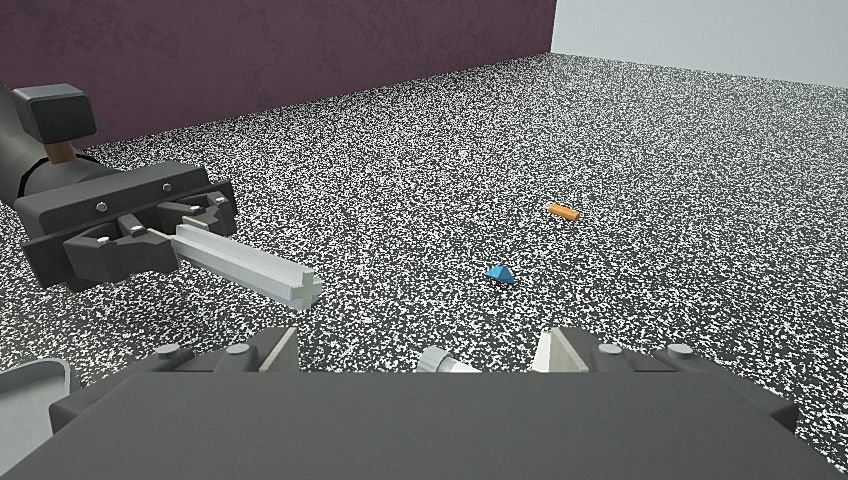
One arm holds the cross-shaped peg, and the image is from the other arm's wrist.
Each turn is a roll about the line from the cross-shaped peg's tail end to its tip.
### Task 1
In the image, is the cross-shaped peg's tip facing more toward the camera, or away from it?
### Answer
Toward

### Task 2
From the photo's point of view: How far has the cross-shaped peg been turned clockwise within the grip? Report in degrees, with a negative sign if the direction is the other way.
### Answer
19
